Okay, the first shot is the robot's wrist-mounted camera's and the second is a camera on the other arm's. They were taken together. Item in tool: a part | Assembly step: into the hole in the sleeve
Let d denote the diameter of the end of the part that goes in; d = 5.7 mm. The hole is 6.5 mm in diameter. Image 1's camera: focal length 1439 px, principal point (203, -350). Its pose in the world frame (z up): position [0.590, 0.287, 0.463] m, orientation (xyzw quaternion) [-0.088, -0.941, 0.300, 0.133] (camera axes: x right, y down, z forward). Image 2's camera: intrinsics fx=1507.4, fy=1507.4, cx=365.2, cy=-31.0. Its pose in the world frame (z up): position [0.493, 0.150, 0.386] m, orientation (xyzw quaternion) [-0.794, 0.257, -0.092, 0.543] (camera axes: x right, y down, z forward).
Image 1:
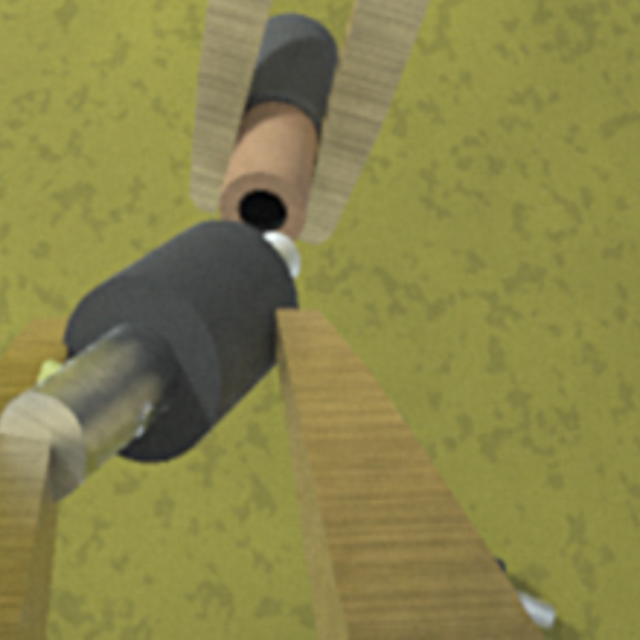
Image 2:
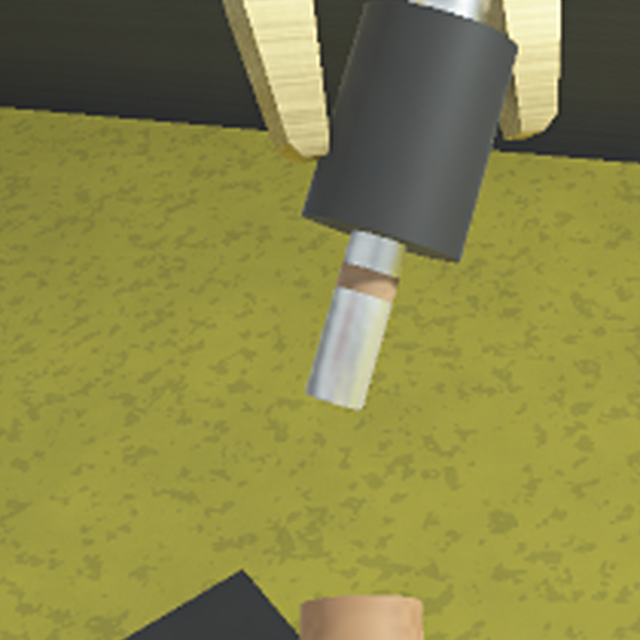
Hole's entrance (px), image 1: (262, 211)
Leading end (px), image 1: (277, 258)
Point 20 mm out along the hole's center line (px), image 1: (241, 315)
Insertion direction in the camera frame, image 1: [0.16, -0.22, 0.96]
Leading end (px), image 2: (332, 402)
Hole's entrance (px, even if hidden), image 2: (361, 603)
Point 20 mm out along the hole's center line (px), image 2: (356, 387)
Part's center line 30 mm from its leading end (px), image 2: (420, 101)
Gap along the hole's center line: 17.0 mm
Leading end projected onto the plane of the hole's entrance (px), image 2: (335, 594)
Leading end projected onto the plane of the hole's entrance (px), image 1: (291, 174)

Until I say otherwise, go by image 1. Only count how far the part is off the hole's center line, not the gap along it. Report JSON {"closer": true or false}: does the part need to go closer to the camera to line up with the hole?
{"closer": false}

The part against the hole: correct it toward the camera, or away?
away

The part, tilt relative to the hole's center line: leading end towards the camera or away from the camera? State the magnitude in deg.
Away, 17°

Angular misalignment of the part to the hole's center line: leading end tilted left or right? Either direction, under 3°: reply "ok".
Right

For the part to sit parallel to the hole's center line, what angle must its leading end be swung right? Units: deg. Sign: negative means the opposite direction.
-17

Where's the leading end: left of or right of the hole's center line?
Right

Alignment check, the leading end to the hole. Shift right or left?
Left

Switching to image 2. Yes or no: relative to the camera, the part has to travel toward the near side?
No

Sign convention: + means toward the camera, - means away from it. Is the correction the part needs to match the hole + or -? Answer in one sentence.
The correction is -.

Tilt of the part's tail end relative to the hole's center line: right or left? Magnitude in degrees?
Right, 18°

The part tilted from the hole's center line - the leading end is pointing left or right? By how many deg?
Left, 18°

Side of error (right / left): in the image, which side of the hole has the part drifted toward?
Left

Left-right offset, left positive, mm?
2.3 mm
